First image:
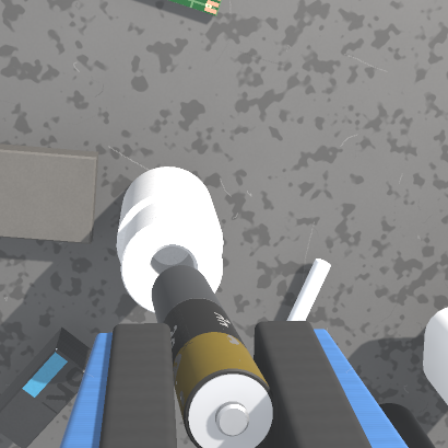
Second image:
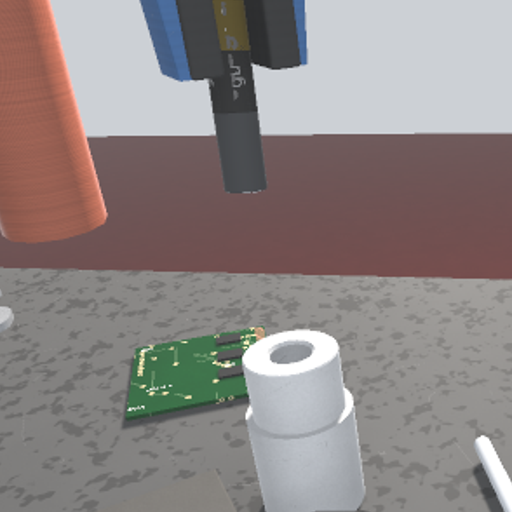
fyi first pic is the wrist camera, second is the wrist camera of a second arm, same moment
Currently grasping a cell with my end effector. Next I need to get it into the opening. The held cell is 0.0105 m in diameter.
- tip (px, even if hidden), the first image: (180, 293)
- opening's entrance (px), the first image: (171, 269)
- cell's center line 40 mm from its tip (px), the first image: (223, 398)
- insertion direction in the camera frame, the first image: [-0.01, -0.22, 0.98]
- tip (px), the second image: (246, 190)
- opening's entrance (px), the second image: (290, 351)
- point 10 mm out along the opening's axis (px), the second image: (284, 317)
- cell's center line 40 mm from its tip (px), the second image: (222, 17)
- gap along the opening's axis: 41.1 mm
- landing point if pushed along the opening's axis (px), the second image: (272, 335)
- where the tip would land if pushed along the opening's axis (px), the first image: (172, 222)
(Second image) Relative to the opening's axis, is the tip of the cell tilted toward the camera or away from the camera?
toward
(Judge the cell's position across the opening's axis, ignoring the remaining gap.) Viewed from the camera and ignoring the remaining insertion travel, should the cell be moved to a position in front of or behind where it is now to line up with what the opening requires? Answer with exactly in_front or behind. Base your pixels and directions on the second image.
in_front
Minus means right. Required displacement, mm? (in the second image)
-3.8 mm
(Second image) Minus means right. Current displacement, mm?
3.8 mm
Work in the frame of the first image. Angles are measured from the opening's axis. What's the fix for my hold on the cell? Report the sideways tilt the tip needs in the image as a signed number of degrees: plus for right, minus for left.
5°
